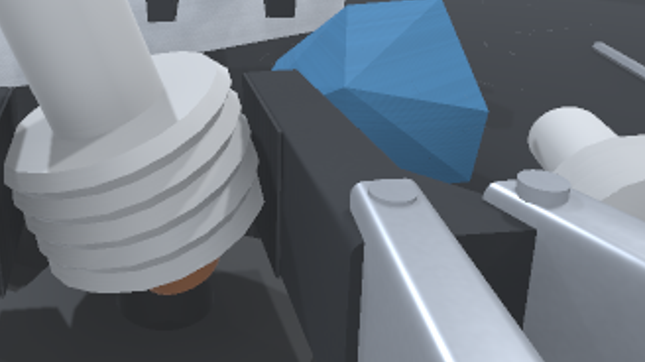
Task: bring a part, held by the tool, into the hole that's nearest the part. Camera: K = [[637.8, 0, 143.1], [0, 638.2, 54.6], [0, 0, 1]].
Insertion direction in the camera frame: [0.05, 0.96, 0.29]
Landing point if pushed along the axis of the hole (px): (181, 286)
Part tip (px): (180, 263)
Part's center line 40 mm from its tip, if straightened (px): (172, 42)

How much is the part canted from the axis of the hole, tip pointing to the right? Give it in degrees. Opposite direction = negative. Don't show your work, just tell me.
19

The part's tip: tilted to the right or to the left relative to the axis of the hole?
Right
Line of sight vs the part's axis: 54°

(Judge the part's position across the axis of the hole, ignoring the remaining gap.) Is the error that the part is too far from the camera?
Yes

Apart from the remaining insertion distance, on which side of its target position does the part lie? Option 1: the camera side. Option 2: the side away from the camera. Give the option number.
2

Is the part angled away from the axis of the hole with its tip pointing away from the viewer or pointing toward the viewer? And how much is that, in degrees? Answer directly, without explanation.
Away, 3°

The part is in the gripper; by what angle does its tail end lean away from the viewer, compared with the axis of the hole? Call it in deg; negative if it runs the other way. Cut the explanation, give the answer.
-3
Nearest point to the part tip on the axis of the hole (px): (164, 272)

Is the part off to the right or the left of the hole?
It's off to the right.

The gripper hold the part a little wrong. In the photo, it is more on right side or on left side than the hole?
Right side
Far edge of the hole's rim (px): (164, 266)

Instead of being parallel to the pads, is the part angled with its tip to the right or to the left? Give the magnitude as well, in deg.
Right, 19°
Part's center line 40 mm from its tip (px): (88, 64)
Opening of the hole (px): (165, 296)
